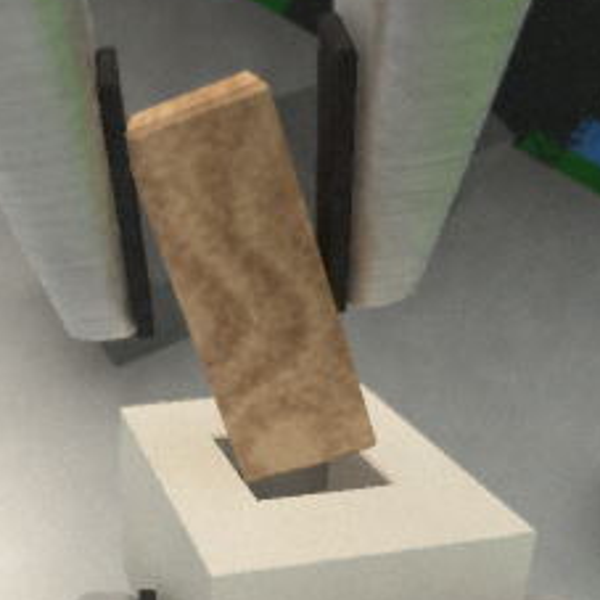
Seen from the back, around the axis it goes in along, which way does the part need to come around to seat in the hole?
Counterclockwise

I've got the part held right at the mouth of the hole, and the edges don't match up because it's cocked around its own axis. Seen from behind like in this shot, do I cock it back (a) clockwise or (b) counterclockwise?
b

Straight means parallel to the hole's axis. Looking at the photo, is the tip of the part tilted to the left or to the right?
To the right.

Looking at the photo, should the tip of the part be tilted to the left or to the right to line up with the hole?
To the left.
